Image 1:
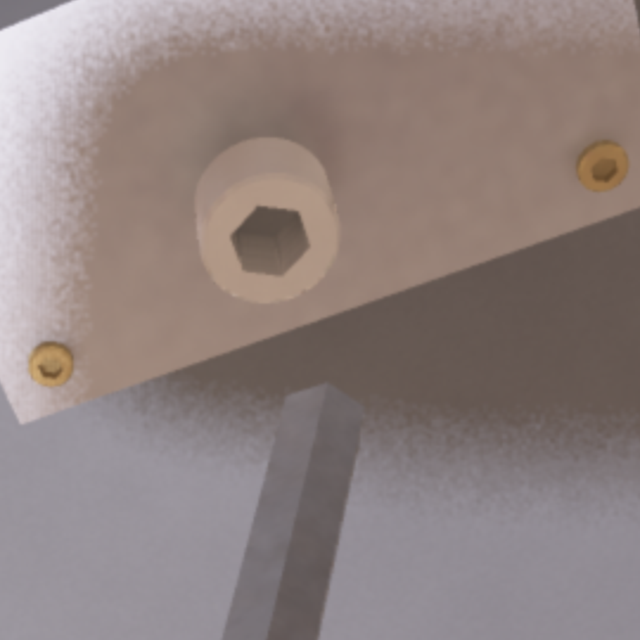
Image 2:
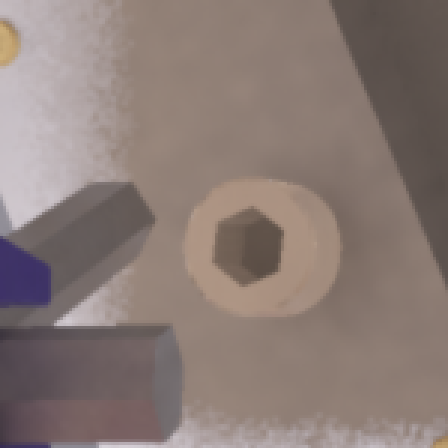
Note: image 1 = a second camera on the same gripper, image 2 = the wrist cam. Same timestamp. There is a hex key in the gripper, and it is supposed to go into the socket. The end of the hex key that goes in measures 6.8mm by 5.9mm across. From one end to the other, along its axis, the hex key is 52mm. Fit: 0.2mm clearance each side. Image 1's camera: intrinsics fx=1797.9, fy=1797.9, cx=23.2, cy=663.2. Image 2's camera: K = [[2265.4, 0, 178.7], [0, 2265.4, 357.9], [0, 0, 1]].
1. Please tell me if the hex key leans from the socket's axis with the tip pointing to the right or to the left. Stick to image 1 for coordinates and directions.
Right
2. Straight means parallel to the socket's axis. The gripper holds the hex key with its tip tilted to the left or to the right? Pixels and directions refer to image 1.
The tip is tilted to the right.
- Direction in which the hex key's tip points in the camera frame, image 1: [0.25, -0.67, 0.69]
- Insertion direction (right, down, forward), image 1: [0.01, -0.62, 0.78]
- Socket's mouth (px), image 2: [247, 246]
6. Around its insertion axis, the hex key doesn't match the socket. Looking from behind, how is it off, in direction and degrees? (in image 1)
Clockwise by 23°
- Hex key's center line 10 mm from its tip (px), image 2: [77, 245]
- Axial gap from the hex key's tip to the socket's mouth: 30.5 mm
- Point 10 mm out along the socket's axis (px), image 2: [209, 242]
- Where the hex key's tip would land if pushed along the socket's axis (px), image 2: [245, 233]
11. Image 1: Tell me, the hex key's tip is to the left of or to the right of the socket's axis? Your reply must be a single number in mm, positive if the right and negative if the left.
1.2
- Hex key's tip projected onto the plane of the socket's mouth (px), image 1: [283, 239]
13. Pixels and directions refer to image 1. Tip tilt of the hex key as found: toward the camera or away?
As found, the tip is tilted 2° toward the camera.
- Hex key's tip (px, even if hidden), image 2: [115, 219]
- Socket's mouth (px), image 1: [270, 241]
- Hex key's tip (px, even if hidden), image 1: [323, 416]
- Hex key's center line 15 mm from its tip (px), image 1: [294, 541]
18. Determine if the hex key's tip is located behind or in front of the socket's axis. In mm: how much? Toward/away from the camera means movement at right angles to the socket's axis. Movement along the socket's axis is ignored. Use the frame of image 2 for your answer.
Behind, 0.4 mm
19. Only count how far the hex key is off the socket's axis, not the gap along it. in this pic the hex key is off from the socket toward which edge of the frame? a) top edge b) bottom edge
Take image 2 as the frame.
a
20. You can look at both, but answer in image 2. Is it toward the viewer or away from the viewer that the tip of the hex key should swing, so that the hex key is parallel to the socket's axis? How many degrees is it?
Toward, 7°
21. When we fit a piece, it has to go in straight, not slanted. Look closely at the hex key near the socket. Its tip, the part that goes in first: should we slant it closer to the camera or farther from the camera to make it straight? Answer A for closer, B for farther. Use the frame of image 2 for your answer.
A
